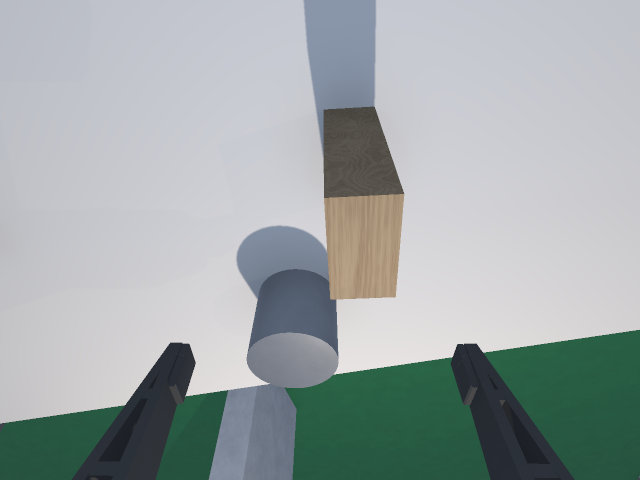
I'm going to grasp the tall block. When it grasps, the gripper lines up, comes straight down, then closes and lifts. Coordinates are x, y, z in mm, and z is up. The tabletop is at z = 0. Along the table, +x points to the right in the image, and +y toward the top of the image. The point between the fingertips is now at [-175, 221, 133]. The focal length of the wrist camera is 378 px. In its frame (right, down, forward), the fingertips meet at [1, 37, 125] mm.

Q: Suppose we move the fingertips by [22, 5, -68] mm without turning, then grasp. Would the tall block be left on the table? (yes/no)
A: no

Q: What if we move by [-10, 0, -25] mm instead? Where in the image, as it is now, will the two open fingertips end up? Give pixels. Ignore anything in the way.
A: [185, 297] and [409, 297]

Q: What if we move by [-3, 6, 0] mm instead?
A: [180, 340] and [448, 341]

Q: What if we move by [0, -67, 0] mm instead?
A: [224, 447] and [420, 448]
